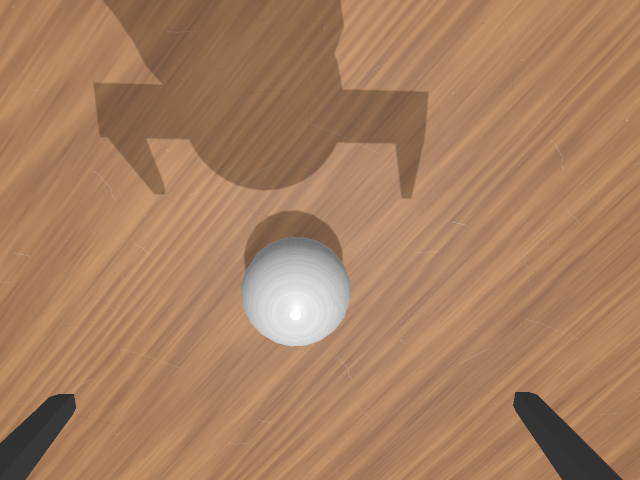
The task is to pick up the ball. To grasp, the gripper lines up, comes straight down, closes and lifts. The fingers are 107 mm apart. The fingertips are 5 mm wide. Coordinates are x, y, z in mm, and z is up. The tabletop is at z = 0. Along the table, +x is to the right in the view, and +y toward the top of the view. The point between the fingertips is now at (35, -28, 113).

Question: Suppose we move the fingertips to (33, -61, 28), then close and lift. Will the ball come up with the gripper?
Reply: No.

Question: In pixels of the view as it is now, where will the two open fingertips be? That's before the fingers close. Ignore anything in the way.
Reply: (178, 341) and (413, 341)

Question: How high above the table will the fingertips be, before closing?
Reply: 28 mm

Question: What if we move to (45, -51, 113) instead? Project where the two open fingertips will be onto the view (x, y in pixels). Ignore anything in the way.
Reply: (129, 475) and (539, 470)

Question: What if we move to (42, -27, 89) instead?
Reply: (143, 342) and (502, 343)

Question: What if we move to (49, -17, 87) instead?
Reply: (164, 310) and (523, 311)

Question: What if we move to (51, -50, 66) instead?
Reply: (199, 366) and (490, 365)
